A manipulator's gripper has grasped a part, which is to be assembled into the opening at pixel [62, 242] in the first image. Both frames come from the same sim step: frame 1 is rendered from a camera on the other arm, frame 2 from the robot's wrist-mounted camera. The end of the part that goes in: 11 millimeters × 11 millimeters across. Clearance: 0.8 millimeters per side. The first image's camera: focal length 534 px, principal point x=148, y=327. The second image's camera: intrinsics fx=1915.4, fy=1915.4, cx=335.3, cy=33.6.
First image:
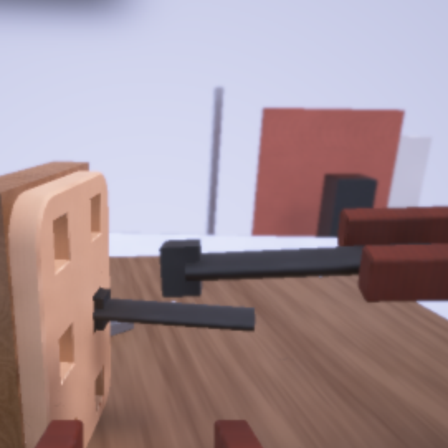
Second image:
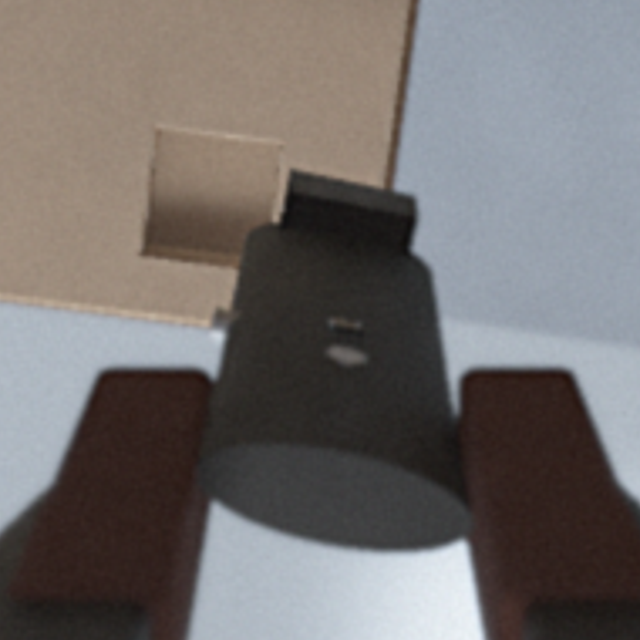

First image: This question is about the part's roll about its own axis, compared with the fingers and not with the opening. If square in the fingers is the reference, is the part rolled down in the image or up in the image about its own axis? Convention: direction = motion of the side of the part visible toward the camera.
Up
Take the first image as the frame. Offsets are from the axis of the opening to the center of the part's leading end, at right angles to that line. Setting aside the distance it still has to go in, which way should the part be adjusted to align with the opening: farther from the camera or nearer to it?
Farther
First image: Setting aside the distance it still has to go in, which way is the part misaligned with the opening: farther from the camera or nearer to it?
Nearer
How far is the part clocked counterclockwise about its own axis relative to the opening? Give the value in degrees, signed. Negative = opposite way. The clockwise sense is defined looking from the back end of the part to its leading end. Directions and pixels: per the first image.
-4.3
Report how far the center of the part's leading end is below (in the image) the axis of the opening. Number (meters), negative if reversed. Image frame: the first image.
0.005
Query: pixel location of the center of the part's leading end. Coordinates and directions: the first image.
x=163, y=268
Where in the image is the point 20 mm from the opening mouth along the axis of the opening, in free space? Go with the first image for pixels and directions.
x=140, y=246
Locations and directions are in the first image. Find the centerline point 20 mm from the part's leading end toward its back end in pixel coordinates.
x=253, y=264
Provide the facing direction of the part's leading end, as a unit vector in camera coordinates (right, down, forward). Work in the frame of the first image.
[-0.99, 0.02, 0.15]
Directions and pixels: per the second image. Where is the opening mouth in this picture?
x=211, y=199
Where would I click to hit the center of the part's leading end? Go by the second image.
x=339, y=241
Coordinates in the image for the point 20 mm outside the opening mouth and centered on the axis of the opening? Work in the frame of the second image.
x=203, y=231
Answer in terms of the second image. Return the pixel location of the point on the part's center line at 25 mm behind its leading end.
x=337, y=329
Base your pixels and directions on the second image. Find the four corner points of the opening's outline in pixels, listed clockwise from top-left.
x=157, y=128, x=282, y=145, x=265, y=268, x=141, y=252
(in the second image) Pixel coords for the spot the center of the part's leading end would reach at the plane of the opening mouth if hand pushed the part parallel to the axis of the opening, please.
x=331, y=196
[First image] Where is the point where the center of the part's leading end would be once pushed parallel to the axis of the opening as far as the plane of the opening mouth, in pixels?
x=47, y=261
